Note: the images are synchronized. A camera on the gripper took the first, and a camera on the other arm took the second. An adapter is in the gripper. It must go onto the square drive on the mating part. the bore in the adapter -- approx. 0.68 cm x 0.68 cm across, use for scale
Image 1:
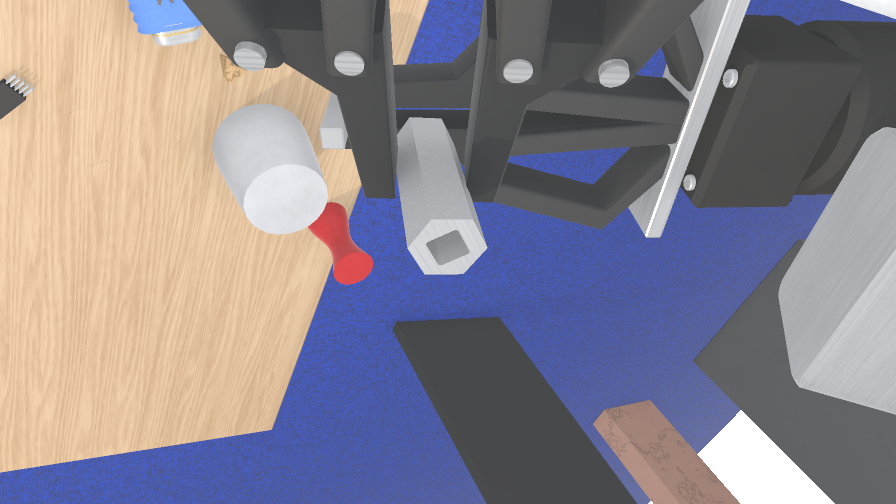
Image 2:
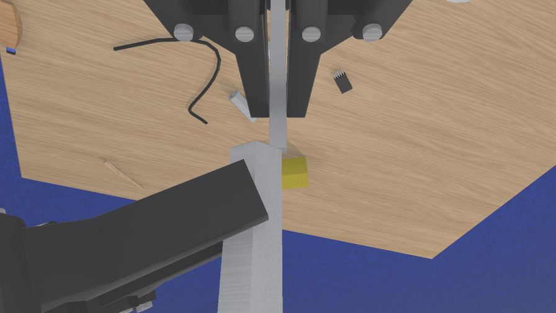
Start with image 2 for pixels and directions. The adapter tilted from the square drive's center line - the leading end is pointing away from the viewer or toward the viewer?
Away

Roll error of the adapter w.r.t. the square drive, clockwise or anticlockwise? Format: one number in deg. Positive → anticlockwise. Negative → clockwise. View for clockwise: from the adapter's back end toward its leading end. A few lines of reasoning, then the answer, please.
Across its leading end, its midline runs from (233, 160) to (279, 148)
Matched to the square drive, that would run from (229, 154) to (282, 154)
So it's rolled about 26° anticlockwise
So: +26

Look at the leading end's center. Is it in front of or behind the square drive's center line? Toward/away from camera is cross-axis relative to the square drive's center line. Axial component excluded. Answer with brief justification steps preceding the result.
Image 2: leading end at (255, 154), square drive at (278, 150)
Image 1: leading end at (423, 142), square drive at (332, 139)
Let g be the gap along the axis, d the offset away from image 2's camera, and s the offset to the right in image 2
s ≈ -6.8 mm
In image 2 it looks 1.1 mm out along the axis: 0.92 g + 0.39 d + 0.01 s = 1.1
In image 1 it looks 21.5 mm across the axis (right is positive): -0.96 d + 0.28 s = 21.5
Solving: g = 11.6 mm, d = -24.4 mm
So: In front
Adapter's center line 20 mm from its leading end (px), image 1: (433, 185)
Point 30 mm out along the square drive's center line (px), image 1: (315, 202)
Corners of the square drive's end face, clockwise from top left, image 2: (270, 147), (285, 147), (285, 153), (270, 153)
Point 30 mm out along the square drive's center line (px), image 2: (278, 236)
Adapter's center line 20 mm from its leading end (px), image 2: (253, 225)
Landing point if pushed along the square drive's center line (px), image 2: (256, 117)
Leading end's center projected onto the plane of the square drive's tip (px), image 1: (423, 121)

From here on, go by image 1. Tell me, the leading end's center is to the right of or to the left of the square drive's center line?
Right

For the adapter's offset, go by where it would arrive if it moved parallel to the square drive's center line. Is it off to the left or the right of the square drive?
right
